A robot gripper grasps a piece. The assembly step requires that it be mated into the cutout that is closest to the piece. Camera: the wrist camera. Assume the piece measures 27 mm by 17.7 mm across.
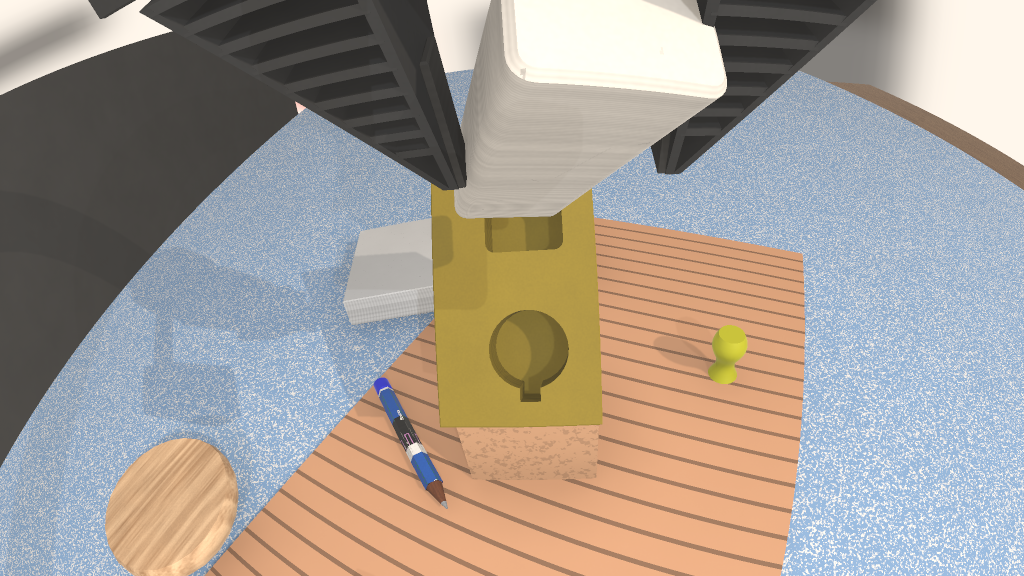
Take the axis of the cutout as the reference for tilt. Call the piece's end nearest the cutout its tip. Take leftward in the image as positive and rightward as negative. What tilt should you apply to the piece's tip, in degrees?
-17°
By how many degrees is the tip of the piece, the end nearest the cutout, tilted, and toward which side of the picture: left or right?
17° to the left
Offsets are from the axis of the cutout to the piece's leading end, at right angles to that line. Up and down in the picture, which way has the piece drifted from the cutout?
Up
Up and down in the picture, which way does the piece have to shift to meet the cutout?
Down
